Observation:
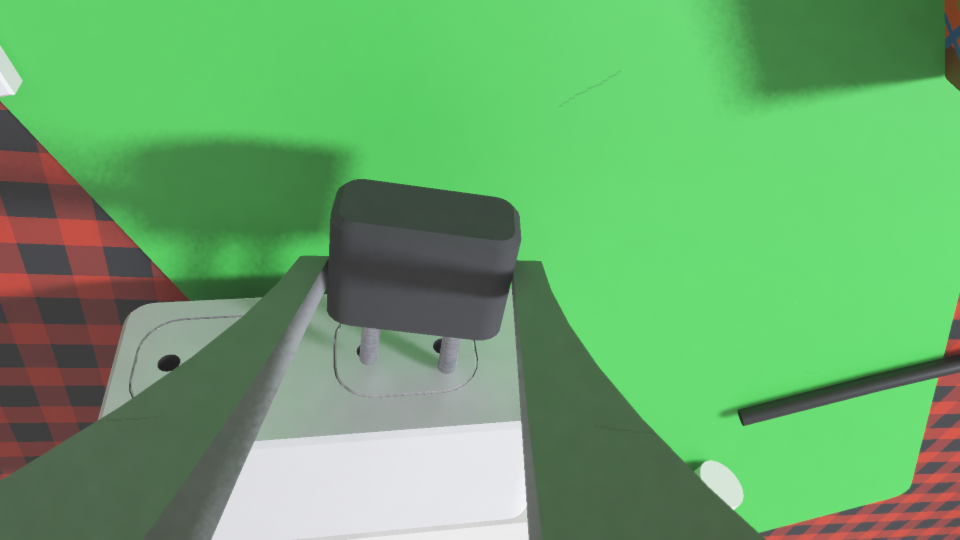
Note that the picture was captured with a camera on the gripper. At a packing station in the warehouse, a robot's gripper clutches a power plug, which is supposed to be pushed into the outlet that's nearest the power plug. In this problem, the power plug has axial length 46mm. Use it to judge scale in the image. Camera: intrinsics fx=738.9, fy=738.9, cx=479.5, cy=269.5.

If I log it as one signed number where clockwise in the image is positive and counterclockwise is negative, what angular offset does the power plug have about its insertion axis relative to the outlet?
9°
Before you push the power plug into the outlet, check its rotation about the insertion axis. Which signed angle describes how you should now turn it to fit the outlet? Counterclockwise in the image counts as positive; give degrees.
+9°
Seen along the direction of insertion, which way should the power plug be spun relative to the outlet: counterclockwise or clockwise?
It should be spun counterclockwise.
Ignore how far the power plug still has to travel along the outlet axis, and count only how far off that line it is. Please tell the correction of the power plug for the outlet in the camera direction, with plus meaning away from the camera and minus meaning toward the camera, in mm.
+6.0 mm
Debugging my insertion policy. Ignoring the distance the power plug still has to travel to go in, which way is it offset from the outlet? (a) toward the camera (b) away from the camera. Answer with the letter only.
a
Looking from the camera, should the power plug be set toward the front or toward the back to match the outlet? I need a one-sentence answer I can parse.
It should be set toward the back.
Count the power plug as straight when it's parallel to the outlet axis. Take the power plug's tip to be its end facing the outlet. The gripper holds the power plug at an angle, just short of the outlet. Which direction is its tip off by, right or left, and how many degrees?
Left, 6 degrees
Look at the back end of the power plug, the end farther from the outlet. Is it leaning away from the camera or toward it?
Away
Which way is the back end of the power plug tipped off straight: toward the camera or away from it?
The back end is tipped away from the camera.
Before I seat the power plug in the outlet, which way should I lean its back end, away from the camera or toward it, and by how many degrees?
Toward the camera, by 6 degrees.
